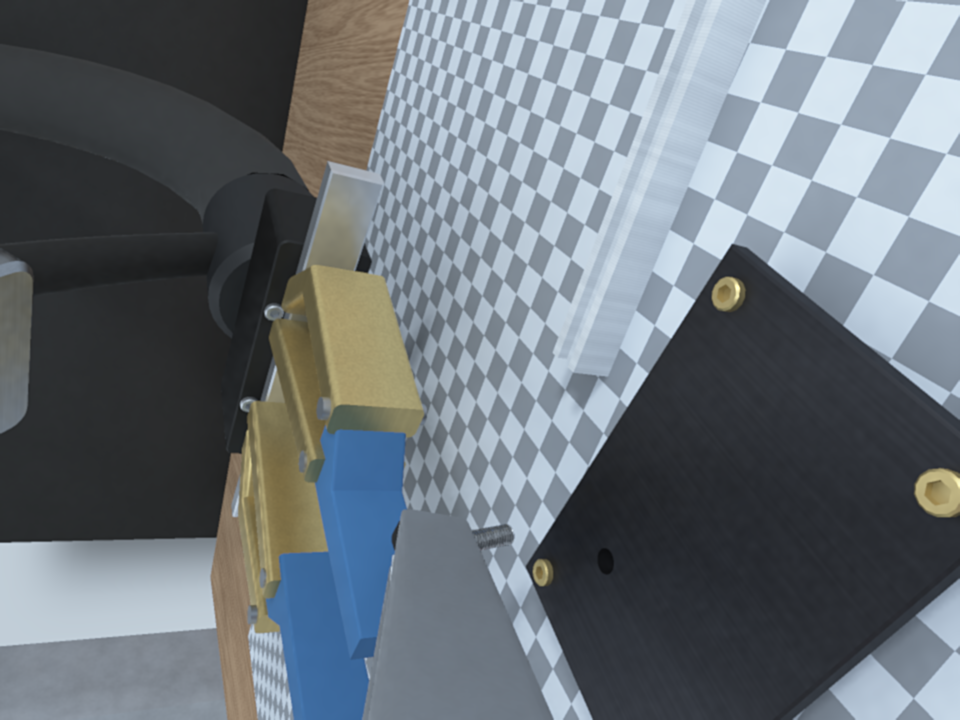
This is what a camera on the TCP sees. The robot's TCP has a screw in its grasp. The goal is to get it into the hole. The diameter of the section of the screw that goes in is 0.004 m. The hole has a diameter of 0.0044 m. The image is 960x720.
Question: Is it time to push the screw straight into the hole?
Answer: No. Swing the screw's rear end 7 degrees up in the image and 9 degrees away from the camera, pivoting on its tip. Move the screw 5.3 mm down in the image and 18.0 mm towards the camera. Then slide it straight in.

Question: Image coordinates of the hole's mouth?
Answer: (605,561)

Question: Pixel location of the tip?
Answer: (508,534)

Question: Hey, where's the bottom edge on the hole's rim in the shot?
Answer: (606,574)

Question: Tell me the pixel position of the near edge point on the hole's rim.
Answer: (613,561)

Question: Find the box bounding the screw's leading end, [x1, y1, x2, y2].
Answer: [501, 523, 515, 545]

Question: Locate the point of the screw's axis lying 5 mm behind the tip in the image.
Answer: (487,538)

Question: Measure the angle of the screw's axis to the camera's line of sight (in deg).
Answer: 50 degrees

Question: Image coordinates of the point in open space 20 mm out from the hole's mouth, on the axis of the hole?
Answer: (504,566)

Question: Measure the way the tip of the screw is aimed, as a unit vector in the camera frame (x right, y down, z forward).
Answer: [0.78, 0.03, 0.63]

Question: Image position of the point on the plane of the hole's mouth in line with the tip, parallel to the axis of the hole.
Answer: (543,533)

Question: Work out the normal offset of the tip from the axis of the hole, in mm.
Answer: 18.8 mm
